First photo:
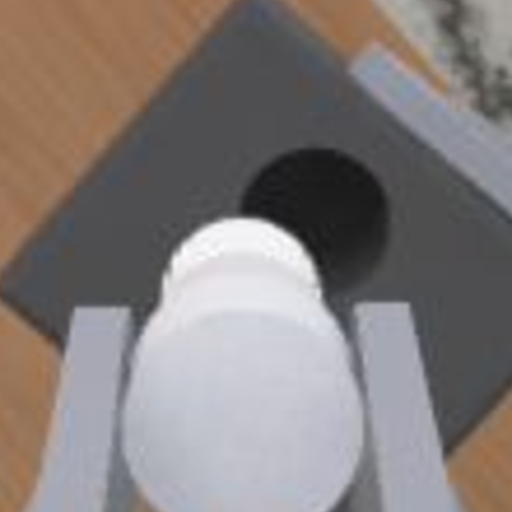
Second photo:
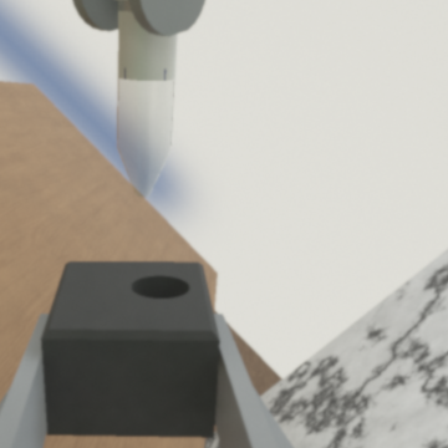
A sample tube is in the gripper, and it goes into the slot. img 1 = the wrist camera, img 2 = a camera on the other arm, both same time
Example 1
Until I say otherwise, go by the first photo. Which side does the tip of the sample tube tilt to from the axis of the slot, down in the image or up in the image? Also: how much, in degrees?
0°
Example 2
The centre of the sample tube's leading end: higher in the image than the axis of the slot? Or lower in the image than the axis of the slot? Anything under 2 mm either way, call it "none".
none
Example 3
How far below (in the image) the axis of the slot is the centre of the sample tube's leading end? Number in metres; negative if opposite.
0.0005
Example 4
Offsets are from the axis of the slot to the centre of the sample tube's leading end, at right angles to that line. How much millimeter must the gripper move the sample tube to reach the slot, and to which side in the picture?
5.7 mm to the right
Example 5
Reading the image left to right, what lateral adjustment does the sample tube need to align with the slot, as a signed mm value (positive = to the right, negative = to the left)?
+5.7 mm
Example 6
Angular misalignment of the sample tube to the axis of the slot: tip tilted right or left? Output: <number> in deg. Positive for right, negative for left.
-2
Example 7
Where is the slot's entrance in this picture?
(314,223)
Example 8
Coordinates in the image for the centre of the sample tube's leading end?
(241,271)
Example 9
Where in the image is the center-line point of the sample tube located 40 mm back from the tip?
(242,389)
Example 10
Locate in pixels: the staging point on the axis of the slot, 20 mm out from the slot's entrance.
(314,266)
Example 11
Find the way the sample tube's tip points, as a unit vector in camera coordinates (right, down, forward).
[0.00, -0.16, 0.99]
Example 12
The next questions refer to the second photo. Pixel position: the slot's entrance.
(160,286)
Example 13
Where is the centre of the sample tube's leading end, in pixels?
(142,195)
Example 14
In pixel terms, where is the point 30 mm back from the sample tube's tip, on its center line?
(147,46)
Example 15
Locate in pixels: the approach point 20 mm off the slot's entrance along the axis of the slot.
(161,199)
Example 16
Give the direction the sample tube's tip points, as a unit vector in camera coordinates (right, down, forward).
[-0.02, 0.91, 0.42]
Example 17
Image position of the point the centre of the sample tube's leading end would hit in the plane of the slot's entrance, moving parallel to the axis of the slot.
(142,279)
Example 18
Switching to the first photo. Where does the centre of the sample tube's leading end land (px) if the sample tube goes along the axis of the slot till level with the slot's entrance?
(248,228)
